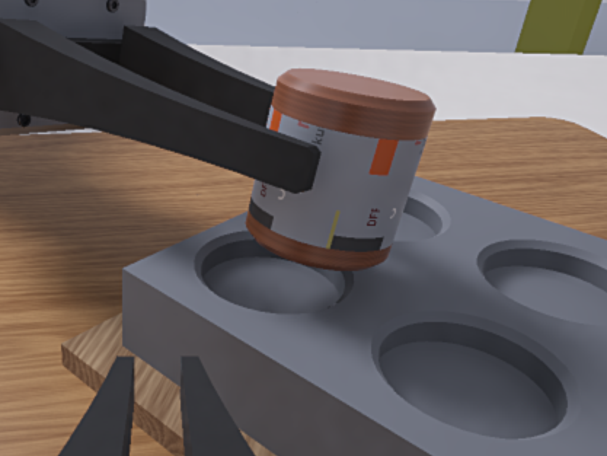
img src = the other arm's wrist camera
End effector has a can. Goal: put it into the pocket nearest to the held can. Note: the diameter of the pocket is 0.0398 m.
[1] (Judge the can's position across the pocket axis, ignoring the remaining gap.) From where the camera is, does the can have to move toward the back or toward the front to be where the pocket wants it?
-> back

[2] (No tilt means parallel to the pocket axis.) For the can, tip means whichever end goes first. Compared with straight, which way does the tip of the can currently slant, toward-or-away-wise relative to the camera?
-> Toward the camera

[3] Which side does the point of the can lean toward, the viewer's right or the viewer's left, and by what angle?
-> The viewer's left, 5.1°

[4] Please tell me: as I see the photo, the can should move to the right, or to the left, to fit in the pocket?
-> To the left

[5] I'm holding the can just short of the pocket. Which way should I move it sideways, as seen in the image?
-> Left.

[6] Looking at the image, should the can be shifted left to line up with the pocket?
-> Yes
